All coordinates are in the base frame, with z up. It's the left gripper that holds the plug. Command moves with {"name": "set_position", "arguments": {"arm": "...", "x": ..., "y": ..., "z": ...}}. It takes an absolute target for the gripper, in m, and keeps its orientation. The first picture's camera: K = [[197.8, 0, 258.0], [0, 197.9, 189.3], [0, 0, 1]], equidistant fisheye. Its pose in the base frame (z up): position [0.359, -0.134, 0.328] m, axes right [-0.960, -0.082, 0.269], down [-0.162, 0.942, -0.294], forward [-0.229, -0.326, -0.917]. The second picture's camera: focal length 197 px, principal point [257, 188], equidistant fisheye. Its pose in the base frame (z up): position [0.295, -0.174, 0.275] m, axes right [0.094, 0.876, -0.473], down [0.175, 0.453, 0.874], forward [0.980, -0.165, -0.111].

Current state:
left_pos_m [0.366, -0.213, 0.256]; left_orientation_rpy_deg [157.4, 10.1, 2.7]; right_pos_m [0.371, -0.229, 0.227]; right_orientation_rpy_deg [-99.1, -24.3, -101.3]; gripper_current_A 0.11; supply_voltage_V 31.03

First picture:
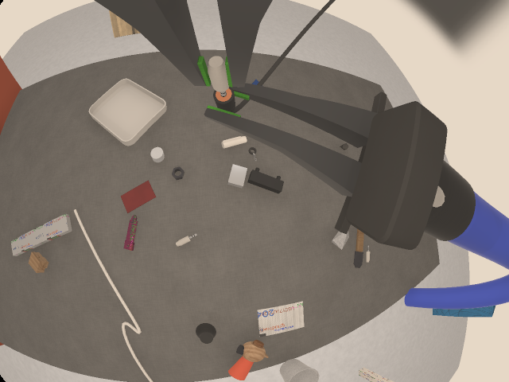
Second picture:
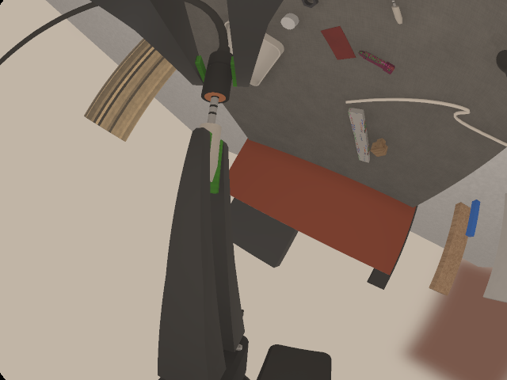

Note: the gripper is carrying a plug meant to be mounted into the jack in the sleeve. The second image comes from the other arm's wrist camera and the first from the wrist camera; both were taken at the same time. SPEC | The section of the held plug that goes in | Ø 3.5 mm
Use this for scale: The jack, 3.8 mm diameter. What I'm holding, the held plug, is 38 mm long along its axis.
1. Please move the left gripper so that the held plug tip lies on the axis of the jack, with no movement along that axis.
{"name": "set_position", "arguments": {"arm": "left", "x": 0.366, "y": -0.213, "z": 0.256}}
